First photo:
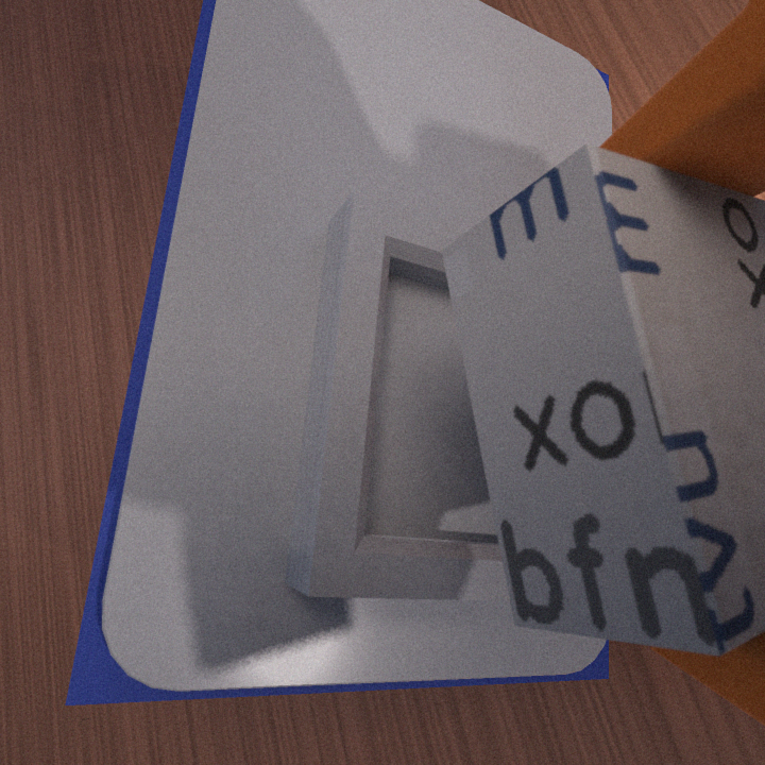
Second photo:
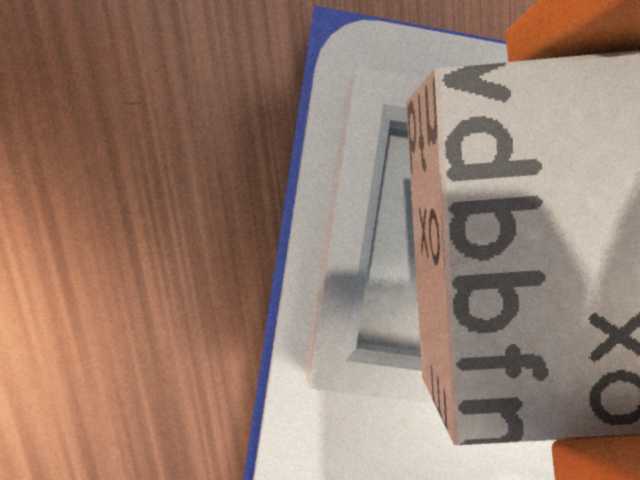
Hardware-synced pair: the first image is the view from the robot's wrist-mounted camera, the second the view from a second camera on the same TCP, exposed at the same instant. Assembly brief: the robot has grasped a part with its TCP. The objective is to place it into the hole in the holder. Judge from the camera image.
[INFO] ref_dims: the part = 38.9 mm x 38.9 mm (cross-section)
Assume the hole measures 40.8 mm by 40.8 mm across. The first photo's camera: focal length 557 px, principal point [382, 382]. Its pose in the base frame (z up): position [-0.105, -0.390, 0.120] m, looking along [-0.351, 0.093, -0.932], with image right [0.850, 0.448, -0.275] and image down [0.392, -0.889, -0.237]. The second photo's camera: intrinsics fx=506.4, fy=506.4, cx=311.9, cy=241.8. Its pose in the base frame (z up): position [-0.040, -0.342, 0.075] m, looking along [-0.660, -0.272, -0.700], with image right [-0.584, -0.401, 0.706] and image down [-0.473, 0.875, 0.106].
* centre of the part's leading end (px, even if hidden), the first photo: [593, 415]
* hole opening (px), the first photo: [503, 408]
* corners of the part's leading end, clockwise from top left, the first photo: [443, 256], [645, 281], [716, 546], [513, 619]
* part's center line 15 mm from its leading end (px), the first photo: [717, 384]
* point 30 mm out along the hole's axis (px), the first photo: [678, 374]
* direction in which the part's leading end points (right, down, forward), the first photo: [-0.52, 0.25, 0.82]
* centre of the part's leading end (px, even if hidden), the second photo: [554, 233]
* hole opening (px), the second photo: [488, 251]
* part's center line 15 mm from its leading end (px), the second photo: [614, 245]
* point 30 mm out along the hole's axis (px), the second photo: [597, 259]
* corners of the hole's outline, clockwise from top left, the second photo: [392, 117], [614, 155], [580, 380], [357, 350]
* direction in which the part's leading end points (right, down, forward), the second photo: [0.04, -0.11, 0.99]
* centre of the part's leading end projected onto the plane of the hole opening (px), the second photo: [495, 233]
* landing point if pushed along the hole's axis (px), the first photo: [499, 429]
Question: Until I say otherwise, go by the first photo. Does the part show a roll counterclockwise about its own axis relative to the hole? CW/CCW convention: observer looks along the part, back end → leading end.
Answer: yes
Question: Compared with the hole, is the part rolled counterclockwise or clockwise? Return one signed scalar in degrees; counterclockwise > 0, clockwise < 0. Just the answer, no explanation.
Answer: 13
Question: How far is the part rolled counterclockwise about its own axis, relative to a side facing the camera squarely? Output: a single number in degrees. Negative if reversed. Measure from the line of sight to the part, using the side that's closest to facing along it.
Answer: -5
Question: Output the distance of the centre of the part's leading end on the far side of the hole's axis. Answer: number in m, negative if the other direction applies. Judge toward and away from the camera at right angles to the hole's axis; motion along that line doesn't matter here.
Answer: -0.0016
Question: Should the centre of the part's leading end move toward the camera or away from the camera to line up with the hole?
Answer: away
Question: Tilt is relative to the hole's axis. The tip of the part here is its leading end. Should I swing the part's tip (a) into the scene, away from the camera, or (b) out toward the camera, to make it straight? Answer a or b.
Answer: a
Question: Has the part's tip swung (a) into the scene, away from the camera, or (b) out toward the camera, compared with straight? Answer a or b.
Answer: b
